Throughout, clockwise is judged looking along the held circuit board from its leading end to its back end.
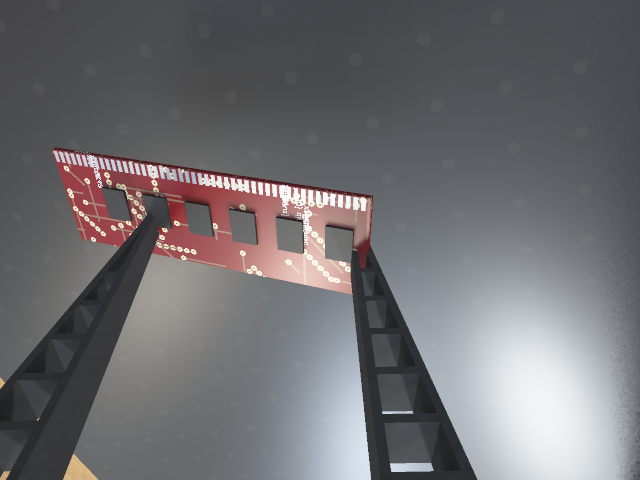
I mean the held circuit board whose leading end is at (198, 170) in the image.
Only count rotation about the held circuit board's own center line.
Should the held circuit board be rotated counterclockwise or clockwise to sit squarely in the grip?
Counterclockwise
